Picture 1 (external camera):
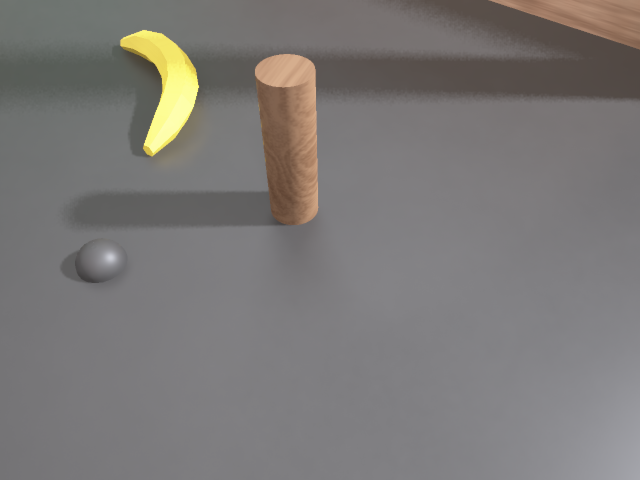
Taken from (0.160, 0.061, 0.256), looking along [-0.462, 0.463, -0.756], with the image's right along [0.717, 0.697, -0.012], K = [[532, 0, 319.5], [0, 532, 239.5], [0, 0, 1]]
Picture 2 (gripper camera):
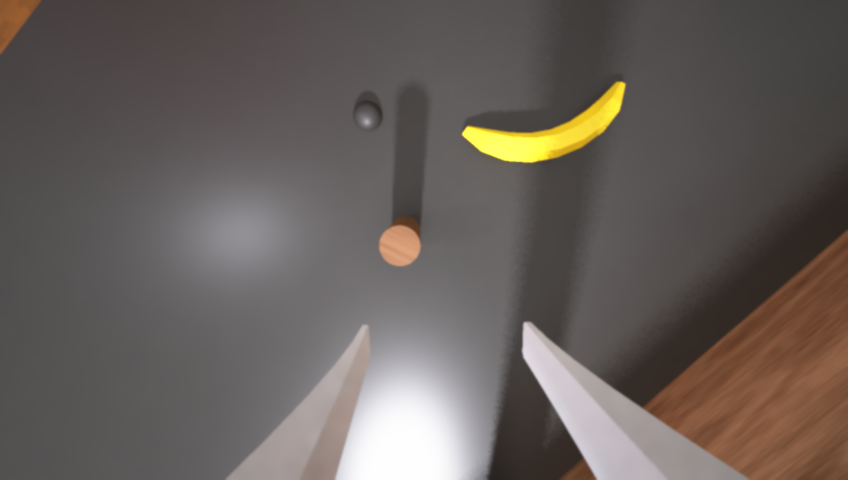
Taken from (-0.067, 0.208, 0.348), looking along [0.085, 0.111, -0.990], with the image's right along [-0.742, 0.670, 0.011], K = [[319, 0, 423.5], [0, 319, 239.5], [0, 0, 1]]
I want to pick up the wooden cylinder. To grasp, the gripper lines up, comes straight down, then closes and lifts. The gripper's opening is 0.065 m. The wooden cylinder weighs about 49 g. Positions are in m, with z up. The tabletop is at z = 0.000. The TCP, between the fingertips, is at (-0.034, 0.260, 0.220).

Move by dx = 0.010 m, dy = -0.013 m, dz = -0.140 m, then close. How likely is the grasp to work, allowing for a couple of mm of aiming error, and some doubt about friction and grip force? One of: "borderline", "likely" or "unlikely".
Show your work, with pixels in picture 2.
Open fingertips: (376, 263) and (452, 262)
Their height above the table: 0.079 m
Way in: clear.
The fingers overlap it by 0.024 m from their tips.
They meet a corner or a slope.
That's too steep for friction to hold.
Answer: unlikely

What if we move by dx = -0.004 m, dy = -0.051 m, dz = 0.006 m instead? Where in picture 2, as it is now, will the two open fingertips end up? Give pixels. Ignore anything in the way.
(284, 248) and (453, 245)

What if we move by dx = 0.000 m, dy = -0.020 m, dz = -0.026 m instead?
(349, 289) and (480, 286)

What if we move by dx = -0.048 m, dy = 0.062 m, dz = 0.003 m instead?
(552, 372) and (704, 369)

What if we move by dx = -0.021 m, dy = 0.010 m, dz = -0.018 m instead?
(421, 309) and (557, 307)

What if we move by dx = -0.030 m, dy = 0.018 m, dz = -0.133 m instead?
(435, 261) and (513, 259)

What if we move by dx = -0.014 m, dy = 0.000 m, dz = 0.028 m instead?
(386, 353) and (581, 349)

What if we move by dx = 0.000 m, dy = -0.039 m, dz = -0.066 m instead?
(342, 247) and (448, 245)

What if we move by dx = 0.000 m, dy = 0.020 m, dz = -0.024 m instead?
(403, 347) and (532, 344)
